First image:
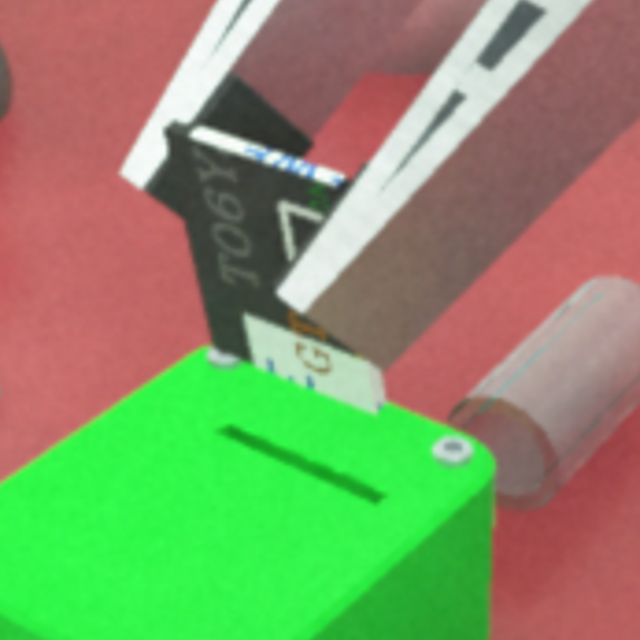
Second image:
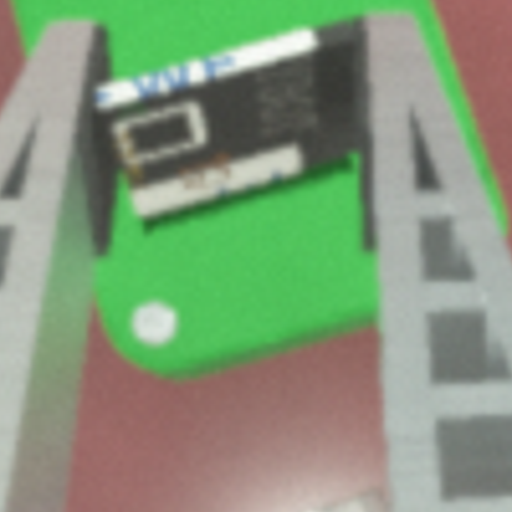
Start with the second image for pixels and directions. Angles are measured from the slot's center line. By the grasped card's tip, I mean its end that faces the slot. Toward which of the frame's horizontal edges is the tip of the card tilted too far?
Toward the bottom edge

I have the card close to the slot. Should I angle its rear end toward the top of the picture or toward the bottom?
Bottom

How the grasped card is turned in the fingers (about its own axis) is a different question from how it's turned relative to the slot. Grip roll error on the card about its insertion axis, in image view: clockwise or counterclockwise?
counterclockwise

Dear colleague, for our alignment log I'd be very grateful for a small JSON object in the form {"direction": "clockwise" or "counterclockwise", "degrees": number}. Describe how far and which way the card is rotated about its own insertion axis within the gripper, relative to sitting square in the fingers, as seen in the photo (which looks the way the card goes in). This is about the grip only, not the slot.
{"direction": "counterclockwise", "degrees": 16}

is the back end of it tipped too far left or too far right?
left

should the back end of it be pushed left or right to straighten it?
right

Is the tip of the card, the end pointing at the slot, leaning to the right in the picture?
Yes
